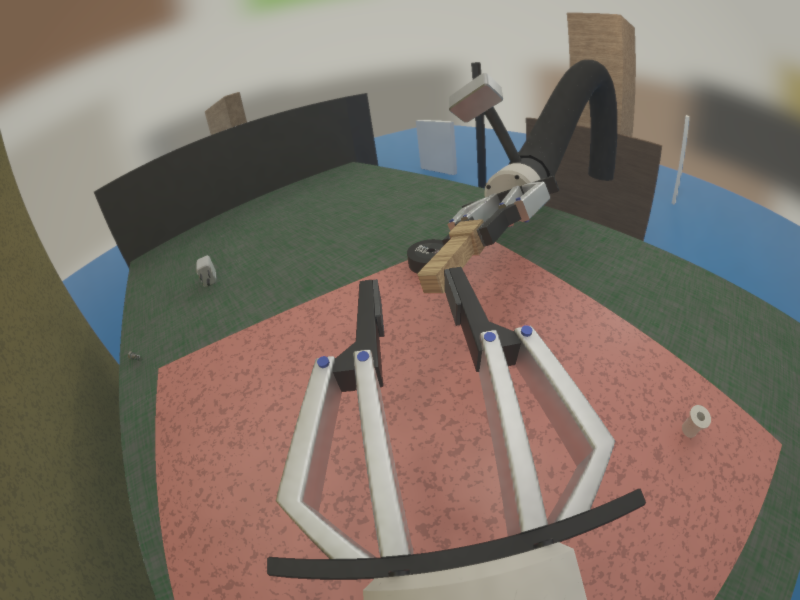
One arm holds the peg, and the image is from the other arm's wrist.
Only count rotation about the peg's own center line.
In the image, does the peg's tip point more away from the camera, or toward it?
Toward
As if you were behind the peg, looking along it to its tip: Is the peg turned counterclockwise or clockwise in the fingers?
Counterclockwise
